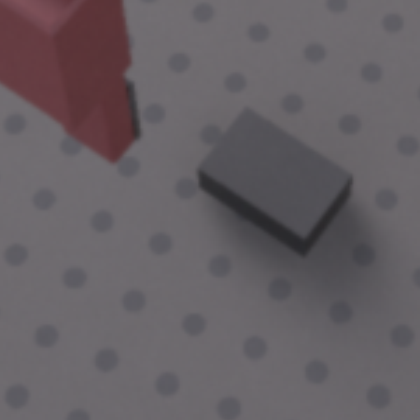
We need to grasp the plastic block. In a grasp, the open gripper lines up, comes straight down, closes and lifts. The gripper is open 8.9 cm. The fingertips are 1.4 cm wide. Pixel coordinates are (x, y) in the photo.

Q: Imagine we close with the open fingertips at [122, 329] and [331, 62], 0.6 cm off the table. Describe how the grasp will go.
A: It's held firmly, and lifts cleanly.
